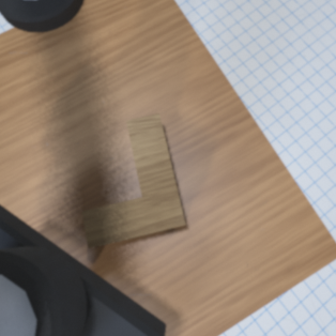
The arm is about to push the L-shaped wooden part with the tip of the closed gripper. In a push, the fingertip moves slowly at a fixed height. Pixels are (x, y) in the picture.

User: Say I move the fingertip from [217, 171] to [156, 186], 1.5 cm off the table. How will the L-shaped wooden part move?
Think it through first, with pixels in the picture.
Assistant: In the picture, it goes mostly left.
The center of mass is at [143, 189].
The push's line passes through the center of mass.
Pushing left, through the center of mass, slides it with almost no turn.
Answer: It slides along with almost no turn.
